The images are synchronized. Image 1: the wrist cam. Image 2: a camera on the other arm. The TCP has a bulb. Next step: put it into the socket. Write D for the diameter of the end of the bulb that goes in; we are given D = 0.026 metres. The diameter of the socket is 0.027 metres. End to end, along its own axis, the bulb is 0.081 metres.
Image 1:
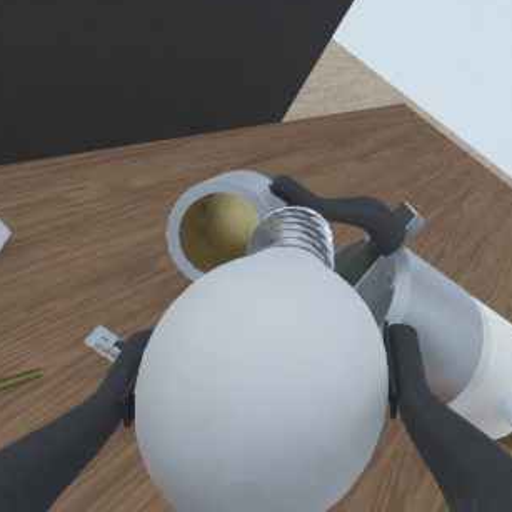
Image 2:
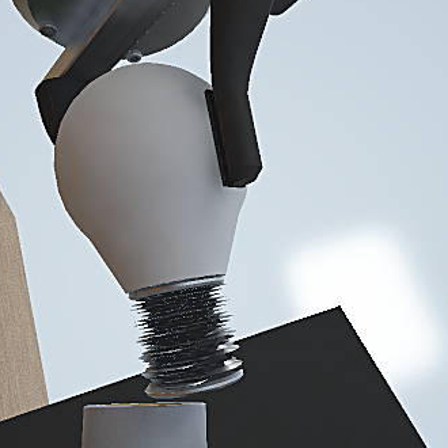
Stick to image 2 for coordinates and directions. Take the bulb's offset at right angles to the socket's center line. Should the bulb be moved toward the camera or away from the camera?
away from the camera
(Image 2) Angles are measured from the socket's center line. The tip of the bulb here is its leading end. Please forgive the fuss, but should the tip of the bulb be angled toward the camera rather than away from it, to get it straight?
Yes
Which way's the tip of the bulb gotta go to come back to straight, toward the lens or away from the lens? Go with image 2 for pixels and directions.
Toward
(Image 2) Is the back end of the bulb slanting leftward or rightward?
It slants leftward.
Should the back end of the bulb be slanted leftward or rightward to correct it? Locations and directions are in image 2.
It should be slanted rightward.
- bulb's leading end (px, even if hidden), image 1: (294, 241)
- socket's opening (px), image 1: (220, 234)
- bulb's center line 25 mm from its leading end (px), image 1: (284, 289)
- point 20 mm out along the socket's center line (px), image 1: (200, 250)
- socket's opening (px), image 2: (145, 404)
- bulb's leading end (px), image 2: (195, 384)
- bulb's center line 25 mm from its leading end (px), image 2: (177, 288)
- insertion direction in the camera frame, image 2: [0.02, 0.97, -0.25]
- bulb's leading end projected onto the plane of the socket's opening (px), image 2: (195, 405)
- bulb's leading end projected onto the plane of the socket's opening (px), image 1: (296, 238)
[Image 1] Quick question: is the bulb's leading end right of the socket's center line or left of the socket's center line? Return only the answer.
right
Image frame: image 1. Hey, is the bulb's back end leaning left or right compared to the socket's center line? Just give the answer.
right
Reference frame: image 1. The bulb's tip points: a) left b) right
a
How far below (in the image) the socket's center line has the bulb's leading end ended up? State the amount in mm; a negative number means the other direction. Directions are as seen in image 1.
1
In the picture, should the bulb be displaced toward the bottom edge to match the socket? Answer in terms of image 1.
No
